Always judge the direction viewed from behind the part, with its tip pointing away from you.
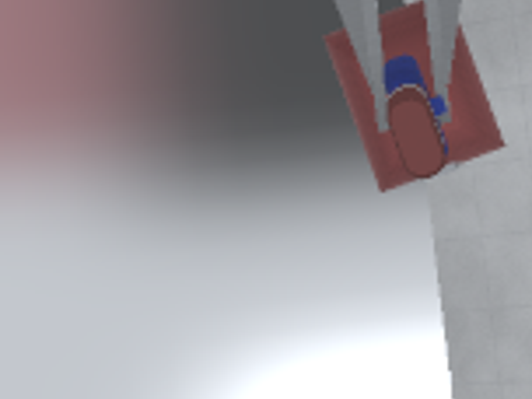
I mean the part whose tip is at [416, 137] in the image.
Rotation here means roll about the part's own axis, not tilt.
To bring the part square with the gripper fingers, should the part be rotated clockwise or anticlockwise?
Anticlockwise
